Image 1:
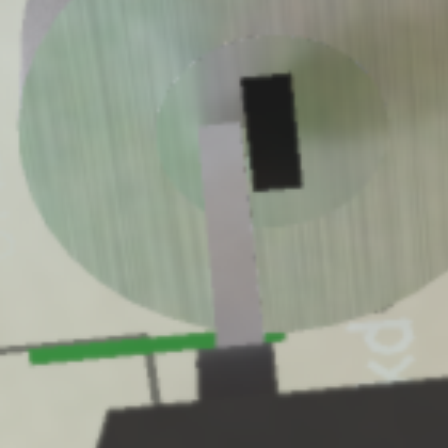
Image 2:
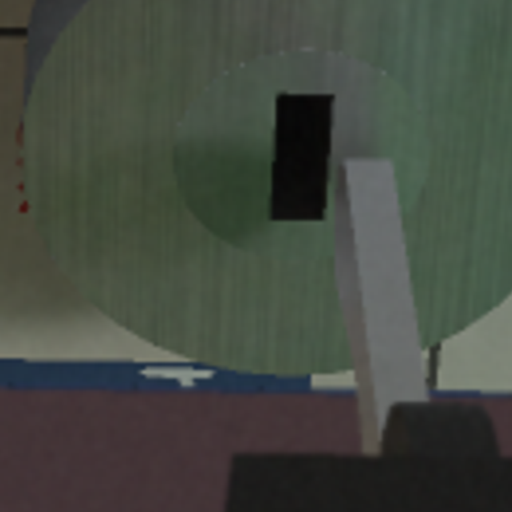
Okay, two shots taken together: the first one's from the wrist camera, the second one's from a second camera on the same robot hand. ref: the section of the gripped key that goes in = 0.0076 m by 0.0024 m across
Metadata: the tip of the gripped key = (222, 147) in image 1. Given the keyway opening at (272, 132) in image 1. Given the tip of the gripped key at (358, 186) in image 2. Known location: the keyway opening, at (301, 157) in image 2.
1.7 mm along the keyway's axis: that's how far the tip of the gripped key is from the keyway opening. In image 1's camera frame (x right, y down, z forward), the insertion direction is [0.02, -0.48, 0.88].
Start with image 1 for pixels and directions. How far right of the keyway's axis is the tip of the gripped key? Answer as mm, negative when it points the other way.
-2.9
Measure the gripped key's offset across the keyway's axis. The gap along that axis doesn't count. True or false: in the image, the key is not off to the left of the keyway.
False
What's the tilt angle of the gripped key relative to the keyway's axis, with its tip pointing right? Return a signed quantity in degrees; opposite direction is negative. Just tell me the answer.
0
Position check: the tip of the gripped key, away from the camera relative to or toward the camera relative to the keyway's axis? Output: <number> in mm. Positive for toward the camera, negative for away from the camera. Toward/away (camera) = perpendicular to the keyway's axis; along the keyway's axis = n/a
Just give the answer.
0.5
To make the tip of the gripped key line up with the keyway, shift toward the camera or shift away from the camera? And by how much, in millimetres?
away, 0.5 mm
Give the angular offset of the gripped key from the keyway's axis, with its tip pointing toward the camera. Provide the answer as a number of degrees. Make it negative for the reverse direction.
1
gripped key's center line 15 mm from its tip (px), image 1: (237, 313)
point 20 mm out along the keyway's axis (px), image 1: (299, 354)
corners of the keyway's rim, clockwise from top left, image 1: (239, 77), (291, 71), (303, 187), (252, 192)
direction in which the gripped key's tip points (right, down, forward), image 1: [0.01, -0.49, 0.87]
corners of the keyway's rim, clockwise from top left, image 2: (276, 92), (334, 93), (325, 220), (269, 219)
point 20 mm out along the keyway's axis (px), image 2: (326, 407)
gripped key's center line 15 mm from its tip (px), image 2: (383, 369)
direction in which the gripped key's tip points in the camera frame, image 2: [0.01, -0.49, 0.87]
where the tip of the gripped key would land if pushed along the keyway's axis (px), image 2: (356, 166)
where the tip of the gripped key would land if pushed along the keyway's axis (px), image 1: (220, 130)
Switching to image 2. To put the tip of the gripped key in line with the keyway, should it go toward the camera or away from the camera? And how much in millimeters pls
toward, 1.0 mm
